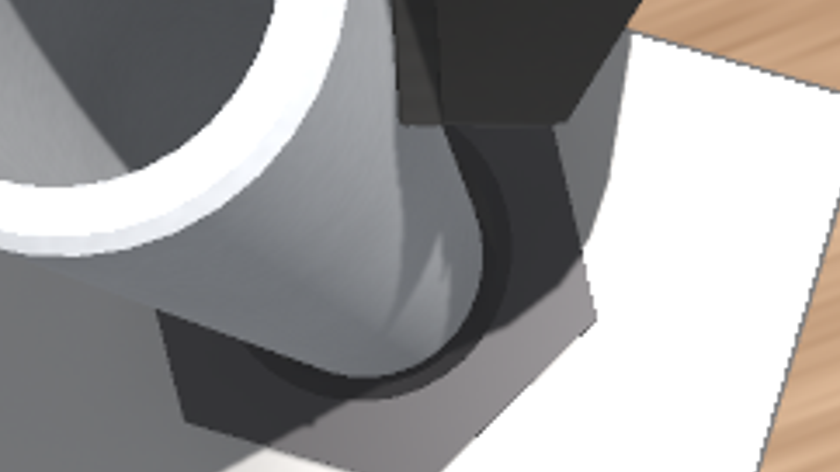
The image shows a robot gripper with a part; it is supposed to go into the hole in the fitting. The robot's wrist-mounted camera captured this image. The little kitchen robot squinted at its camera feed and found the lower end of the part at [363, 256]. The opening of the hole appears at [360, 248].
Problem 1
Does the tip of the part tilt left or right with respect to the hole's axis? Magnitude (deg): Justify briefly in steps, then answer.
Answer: Tip at [363, 256]
50 mm back along its center line: [283, 177]
If it were straight, that would be at [305, 149]
The difference has a component of 22.6 px left
At about 14.19 px/mm, that's 22.6 / 14.19 = 1.6 mm
Its tail end leans asin(1.6 / 50) = 2° that way, so its tip points right
Answer: right, 2°
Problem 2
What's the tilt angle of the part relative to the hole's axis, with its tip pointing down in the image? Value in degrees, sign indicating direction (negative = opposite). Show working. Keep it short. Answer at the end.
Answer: Tip at [363, 256]
50 mm back along its center line: [283, 177]
If it were straight, that would be at [305, 149]
The difference has a component of 27.9 px down in the image
At about 14.54 px/mm, that's 27.9 / 14.54 = 1.9 mm
Its tail end leans asin(1.9 / 50) = 2° that way, so its tip points up in the image
Answer: -2
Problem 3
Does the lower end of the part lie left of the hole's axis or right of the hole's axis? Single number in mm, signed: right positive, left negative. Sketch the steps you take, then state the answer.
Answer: Tip at [363, 256], hole at [360, 248]
Gap along the axis ≈ 1.4 mm
Pushed straight in, it lands at [364, 258]
Its miss has a component of 4.5 px right
Scale that way ≈ 10.14 px/mm
Offset = 4.5 / 10.14 = 0.4 mm
Answer: 0.4
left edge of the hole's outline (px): [225, 248]
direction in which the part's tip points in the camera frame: [0.05, -0.13, 0.99]
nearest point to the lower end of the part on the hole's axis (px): [359, 245]
